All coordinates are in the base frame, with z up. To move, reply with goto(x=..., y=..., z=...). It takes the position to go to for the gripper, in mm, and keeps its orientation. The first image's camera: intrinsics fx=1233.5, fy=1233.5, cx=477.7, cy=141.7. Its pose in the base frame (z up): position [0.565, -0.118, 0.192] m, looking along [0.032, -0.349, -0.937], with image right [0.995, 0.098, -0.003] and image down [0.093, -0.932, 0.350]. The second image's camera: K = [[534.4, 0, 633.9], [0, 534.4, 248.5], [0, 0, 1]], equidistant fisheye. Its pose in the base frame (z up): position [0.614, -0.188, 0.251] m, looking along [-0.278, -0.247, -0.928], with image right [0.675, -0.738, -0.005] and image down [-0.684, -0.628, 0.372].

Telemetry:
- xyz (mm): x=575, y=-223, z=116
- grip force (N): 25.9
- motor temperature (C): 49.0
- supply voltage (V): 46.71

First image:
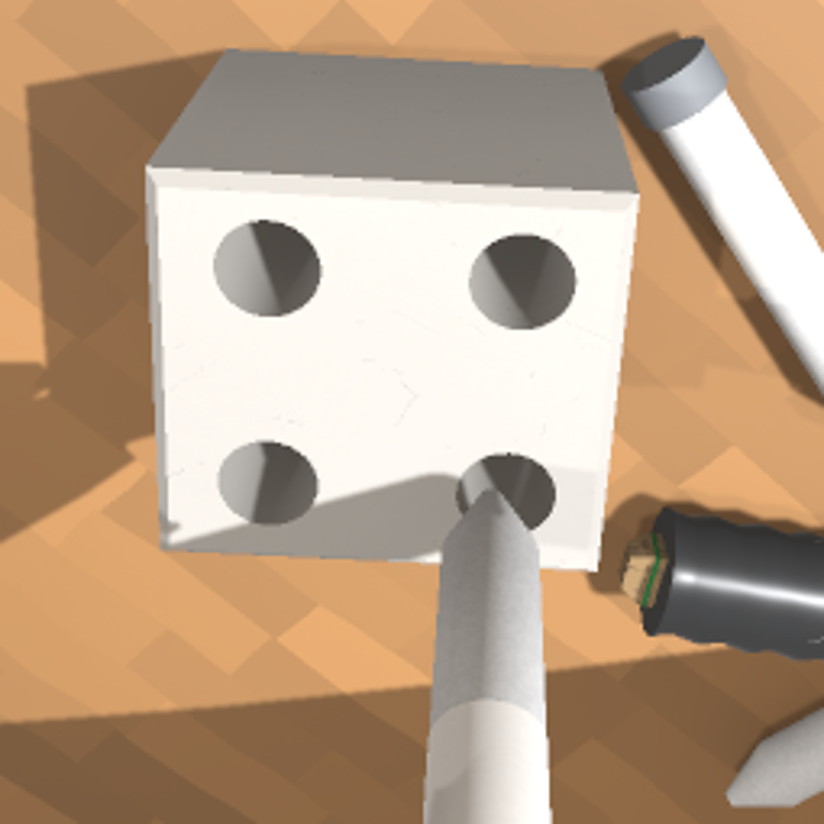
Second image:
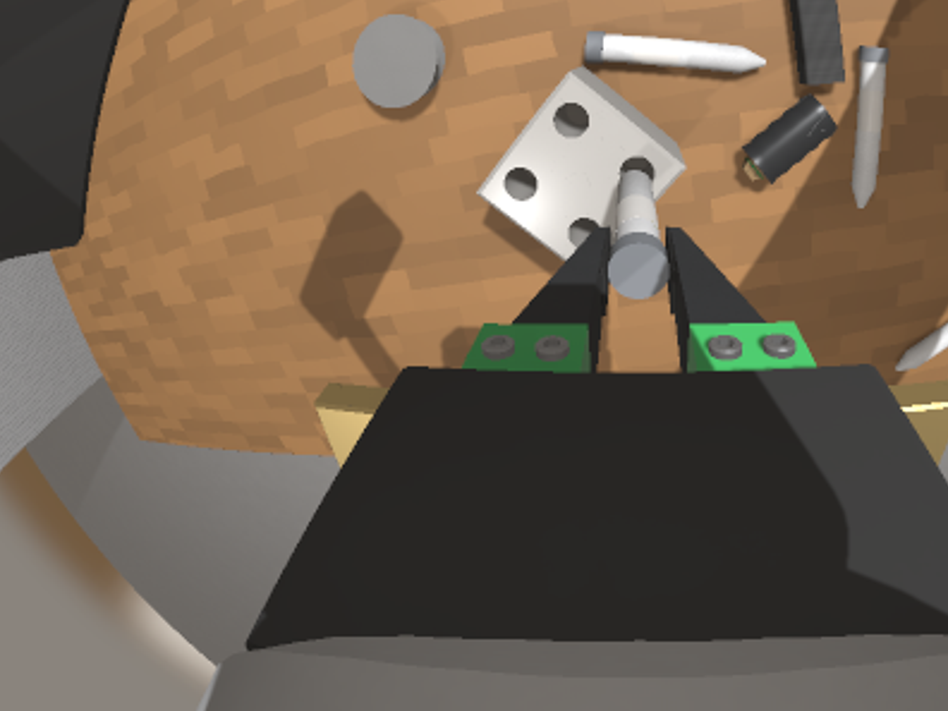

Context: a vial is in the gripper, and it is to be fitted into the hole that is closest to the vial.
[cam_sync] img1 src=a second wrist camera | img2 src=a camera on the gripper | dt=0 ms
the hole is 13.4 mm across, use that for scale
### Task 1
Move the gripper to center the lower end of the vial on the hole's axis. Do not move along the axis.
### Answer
goto(x=577, y=-223, z=116)
